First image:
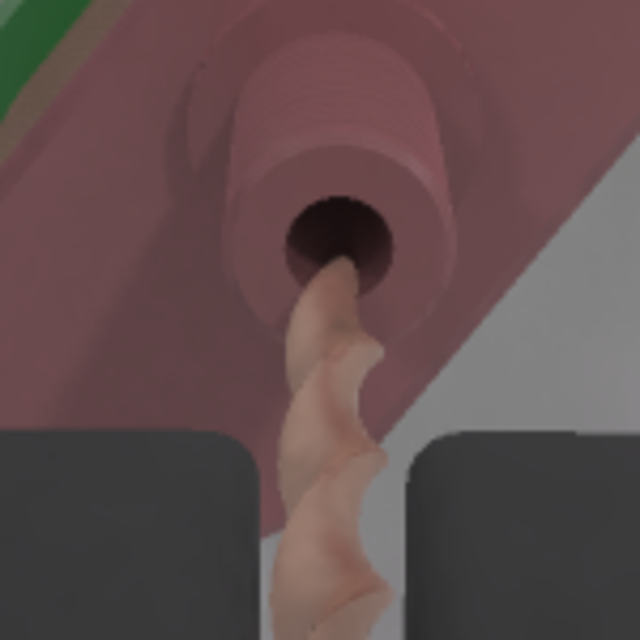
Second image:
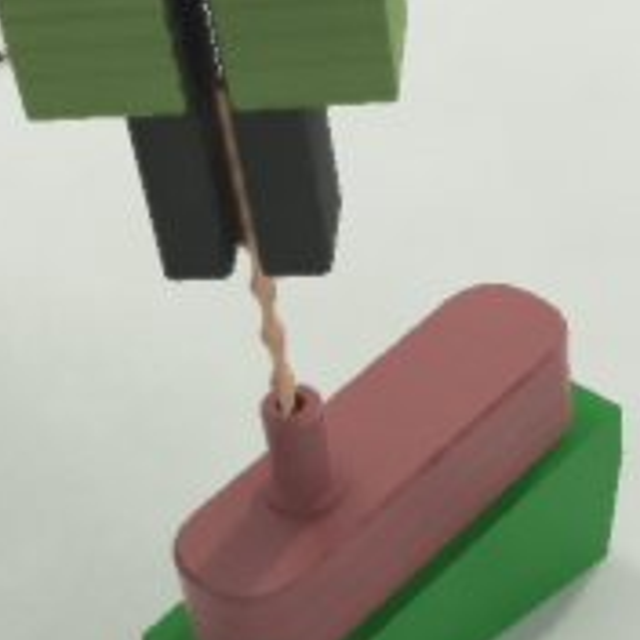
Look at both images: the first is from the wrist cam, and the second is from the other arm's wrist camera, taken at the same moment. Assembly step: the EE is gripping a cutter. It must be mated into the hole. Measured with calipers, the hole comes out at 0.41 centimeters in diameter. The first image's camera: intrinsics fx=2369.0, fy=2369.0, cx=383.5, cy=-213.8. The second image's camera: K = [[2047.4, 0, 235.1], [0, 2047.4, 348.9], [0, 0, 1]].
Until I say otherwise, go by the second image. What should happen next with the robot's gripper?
Move the cutter 1 mm to the right and 2 mm further from the camera. Then guide it straight in.
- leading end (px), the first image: [335, 301]
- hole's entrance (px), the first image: [339, 248]
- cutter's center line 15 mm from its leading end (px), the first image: [333, 479]
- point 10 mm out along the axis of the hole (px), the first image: [343, 353]
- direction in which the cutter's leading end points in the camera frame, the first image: [-0.02, -0.15, 0.99]
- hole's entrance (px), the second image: [290, 403]
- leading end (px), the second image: [287, 410]
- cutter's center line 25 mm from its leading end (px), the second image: [259, 273]
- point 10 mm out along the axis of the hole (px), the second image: [281, 351]
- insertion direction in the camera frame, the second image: [0.15, 0.71, 0.69]
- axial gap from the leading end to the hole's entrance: 1 mm
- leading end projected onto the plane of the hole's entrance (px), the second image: [288, 413]
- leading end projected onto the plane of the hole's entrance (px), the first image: [335, 295]
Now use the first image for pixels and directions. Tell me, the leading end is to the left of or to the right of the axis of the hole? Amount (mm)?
0 mm
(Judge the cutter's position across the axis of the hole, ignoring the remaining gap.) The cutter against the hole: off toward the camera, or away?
away
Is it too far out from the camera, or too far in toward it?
Too far out from the camera, 2 mm.
